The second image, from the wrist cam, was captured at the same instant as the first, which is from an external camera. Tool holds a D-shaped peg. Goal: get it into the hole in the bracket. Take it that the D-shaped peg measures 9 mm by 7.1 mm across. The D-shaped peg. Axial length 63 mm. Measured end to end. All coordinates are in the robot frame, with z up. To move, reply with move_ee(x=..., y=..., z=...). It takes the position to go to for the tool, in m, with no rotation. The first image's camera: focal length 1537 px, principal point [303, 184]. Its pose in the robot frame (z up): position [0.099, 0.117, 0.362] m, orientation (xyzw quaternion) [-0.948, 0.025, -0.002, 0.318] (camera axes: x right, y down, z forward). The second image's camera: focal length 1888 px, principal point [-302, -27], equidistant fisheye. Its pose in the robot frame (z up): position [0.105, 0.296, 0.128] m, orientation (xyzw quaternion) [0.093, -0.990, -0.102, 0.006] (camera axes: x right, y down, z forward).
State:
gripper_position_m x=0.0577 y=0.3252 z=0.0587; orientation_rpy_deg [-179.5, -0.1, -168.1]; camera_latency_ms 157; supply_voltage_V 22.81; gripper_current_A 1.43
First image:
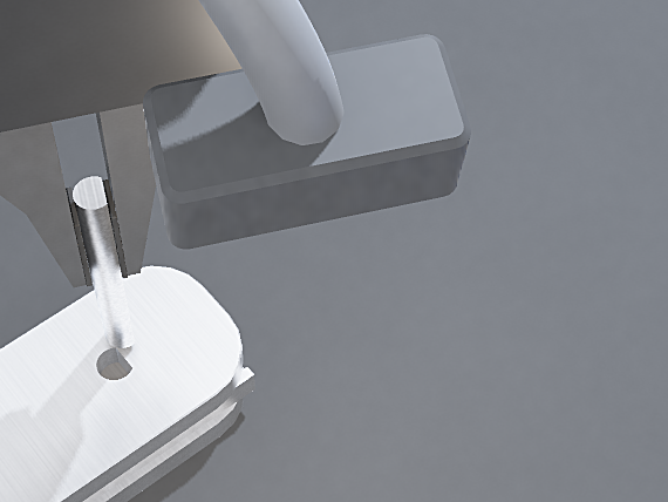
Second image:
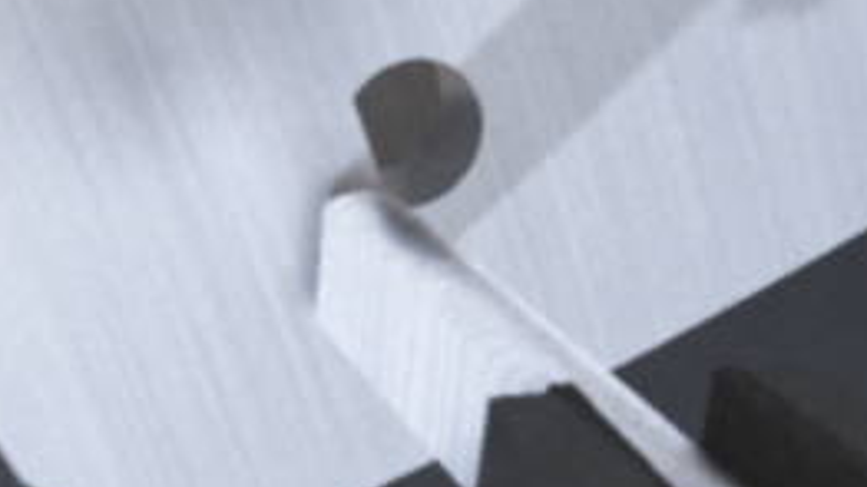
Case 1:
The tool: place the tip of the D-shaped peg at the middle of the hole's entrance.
move_ee(x=0.0558, y=0.3172, z=0.0569)
